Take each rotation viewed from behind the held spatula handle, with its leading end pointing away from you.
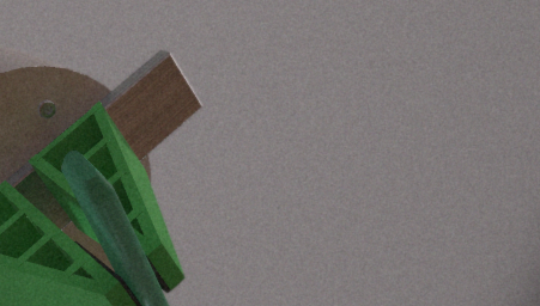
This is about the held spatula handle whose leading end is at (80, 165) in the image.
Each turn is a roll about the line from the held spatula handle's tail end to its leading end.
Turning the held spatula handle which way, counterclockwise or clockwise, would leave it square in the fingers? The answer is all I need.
Clockwise
